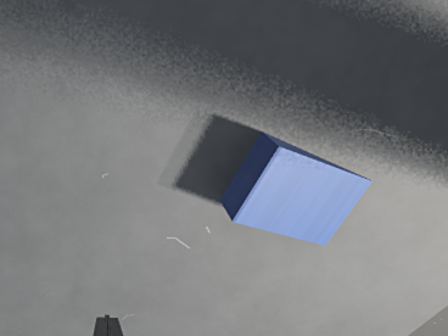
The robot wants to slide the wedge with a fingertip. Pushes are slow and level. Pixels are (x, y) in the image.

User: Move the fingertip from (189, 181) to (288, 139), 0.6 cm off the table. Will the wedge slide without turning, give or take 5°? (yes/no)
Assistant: no
